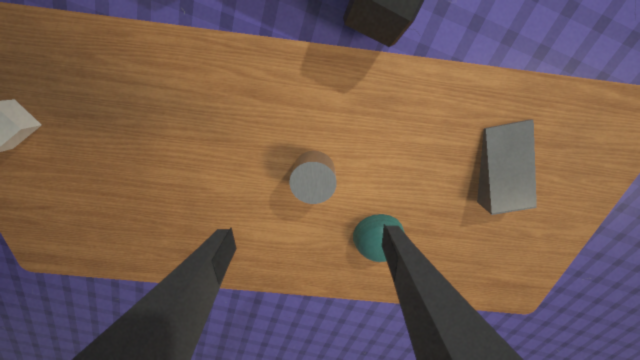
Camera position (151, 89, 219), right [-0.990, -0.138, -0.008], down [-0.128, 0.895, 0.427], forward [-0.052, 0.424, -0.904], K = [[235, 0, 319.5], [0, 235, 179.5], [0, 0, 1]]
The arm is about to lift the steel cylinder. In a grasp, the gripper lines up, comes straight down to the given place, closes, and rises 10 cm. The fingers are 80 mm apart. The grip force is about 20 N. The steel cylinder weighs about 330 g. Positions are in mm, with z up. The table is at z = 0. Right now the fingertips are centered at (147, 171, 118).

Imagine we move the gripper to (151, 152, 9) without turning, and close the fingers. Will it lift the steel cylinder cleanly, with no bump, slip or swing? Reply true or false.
false
